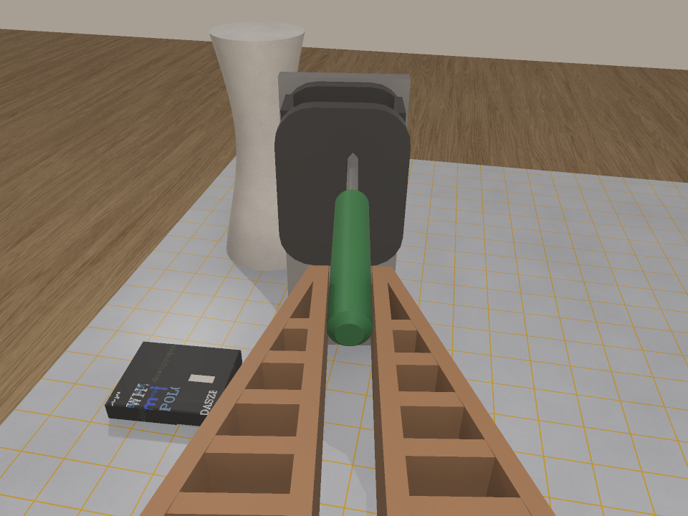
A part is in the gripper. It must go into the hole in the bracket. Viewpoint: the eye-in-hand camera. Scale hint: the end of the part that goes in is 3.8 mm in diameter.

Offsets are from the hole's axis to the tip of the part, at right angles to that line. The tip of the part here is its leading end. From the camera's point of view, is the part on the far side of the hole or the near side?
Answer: The near side
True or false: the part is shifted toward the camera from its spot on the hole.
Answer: True
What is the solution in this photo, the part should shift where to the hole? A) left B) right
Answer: A
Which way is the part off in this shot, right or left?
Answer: It's off to the right.
